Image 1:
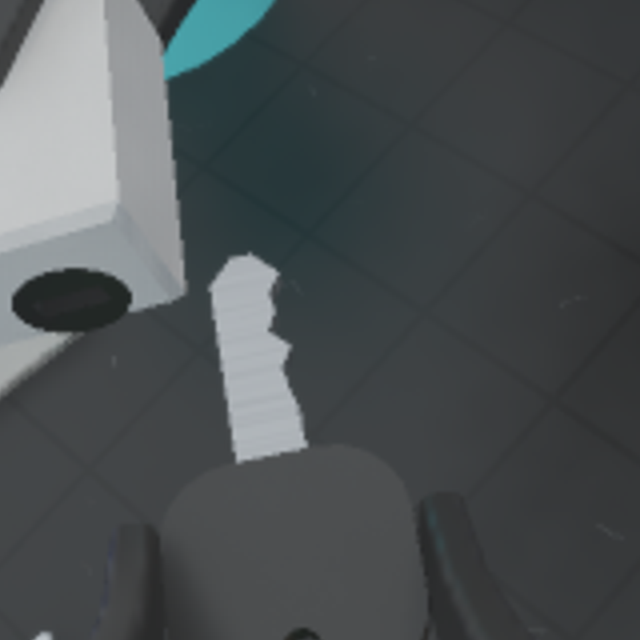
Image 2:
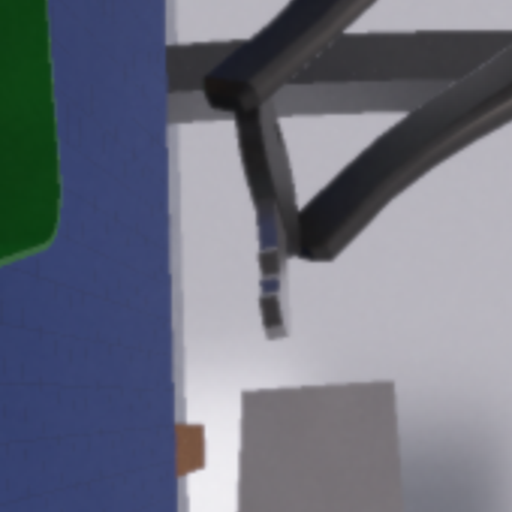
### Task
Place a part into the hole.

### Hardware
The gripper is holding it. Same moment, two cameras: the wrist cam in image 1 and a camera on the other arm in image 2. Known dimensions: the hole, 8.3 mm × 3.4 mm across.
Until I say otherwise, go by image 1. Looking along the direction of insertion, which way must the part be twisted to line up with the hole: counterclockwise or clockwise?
counterclockwise
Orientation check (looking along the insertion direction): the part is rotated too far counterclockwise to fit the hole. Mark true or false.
False
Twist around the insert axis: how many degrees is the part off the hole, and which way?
6.7°, clockwise
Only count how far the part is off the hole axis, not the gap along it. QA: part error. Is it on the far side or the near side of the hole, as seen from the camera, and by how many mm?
Near side, 5.4 mm
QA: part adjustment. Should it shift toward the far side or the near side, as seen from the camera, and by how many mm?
Far side, 5.4 mm
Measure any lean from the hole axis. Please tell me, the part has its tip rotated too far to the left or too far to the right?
Too far to the left.
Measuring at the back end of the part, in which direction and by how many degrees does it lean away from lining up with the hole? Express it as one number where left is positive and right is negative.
-2.3°
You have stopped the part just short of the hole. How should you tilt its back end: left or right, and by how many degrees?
Left, 2.3°
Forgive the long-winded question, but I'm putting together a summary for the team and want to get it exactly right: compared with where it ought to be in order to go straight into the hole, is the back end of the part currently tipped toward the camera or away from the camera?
Away
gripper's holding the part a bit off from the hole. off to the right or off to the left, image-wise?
to the right
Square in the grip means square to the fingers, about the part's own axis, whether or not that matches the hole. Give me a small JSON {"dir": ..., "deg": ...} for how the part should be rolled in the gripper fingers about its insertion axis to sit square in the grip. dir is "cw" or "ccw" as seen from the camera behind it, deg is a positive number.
{"dir": "cw", "deg": 7.4}
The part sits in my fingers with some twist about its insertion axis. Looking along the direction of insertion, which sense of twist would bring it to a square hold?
Clockwise
